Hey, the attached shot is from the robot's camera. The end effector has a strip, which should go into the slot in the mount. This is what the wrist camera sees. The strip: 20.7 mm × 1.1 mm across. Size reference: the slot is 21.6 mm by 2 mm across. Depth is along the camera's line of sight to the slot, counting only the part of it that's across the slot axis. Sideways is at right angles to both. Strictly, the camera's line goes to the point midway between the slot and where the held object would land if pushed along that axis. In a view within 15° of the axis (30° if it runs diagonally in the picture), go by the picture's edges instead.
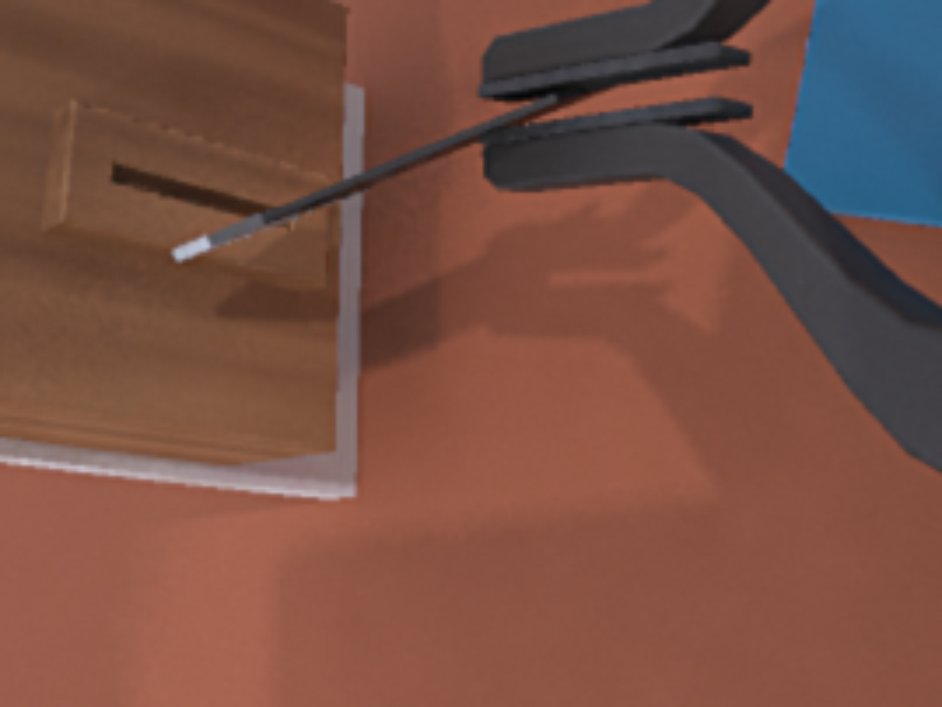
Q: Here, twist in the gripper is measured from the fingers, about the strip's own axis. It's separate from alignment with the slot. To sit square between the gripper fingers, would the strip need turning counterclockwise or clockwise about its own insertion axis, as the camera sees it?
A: Clockwise

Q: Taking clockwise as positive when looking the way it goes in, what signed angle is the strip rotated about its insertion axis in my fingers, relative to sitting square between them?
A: -14.8°

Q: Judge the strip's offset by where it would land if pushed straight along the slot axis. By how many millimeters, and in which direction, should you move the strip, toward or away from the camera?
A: 3.6 mm away from the camera

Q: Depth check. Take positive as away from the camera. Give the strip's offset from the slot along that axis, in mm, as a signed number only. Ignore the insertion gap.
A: -3.6

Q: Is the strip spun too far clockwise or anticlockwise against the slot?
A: anticlockwise

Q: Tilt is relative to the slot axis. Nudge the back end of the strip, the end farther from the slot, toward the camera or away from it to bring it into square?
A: Toward the camera

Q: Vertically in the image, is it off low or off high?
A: Low

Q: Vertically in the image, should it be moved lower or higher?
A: Higher
